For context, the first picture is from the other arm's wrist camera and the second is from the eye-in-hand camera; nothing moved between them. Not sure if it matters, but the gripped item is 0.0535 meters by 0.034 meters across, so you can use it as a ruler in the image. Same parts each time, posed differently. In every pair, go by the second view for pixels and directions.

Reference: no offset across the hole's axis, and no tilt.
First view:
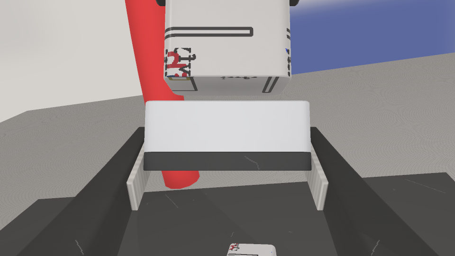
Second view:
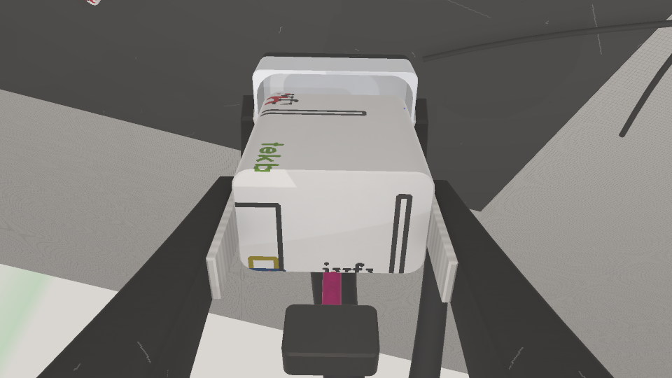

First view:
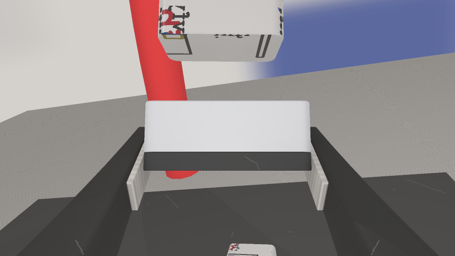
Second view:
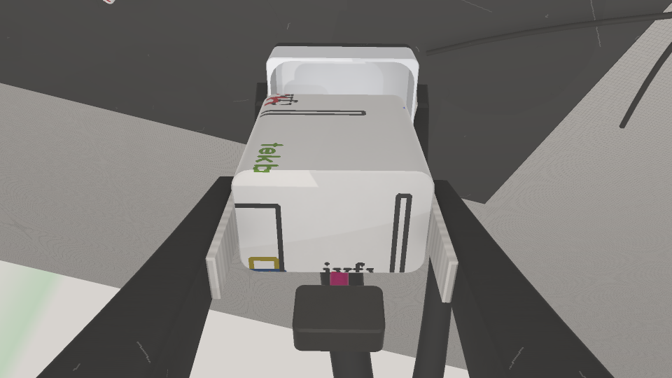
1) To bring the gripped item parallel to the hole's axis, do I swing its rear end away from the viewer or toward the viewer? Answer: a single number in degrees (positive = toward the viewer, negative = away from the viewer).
0
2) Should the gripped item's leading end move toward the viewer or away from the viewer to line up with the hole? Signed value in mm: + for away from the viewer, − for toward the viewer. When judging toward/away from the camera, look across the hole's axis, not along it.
-0.2
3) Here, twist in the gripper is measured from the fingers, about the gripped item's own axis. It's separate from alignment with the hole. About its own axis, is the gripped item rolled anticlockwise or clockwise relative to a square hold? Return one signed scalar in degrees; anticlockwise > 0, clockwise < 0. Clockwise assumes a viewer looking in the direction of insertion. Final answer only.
1
